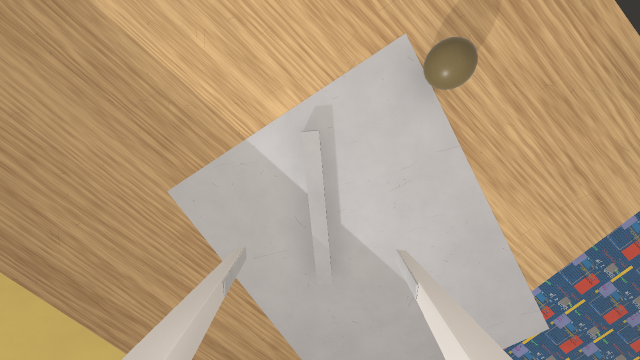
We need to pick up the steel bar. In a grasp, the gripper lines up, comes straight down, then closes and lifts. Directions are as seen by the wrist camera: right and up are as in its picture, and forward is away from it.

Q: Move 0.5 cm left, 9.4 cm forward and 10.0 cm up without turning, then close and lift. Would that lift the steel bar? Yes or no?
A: No
